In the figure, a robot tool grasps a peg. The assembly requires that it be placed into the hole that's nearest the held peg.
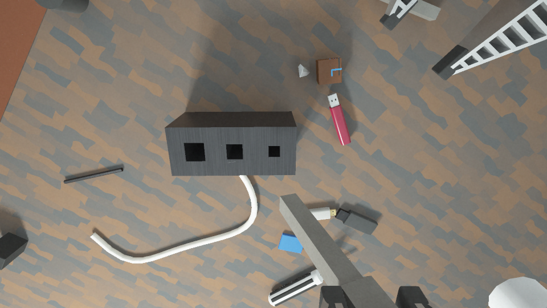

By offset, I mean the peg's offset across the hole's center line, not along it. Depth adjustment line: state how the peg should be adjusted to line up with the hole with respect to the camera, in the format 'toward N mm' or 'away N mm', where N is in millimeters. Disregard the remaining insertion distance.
away 1.4 mm
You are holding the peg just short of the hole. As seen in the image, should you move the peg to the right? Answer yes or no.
No
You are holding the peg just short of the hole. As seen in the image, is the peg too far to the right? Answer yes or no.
Yes
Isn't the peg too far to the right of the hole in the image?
Yes
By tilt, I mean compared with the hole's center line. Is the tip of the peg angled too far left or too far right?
Too far left
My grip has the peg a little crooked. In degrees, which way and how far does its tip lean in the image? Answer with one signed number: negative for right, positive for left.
19°
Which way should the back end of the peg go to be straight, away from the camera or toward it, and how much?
Toward the camera, 5 degrees.
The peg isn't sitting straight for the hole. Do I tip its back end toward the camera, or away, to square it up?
Toward
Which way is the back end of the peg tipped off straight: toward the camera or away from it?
The back end is tipped away from the camera.
